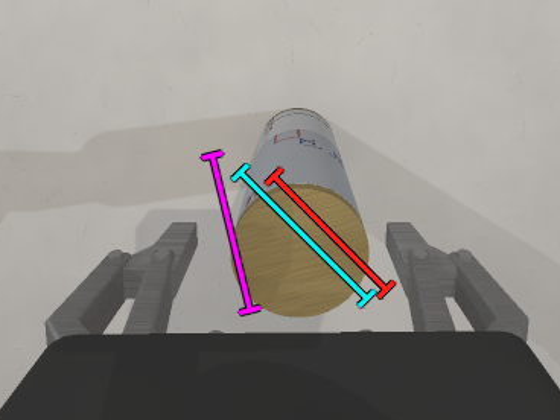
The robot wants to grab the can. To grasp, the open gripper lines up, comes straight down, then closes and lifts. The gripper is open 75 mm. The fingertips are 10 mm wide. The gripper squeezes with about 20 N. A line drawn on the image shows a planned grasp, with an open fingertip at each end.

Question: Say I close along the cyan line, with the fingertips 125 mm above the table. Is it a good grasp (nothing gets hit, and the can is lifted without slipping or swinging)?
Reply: Yes
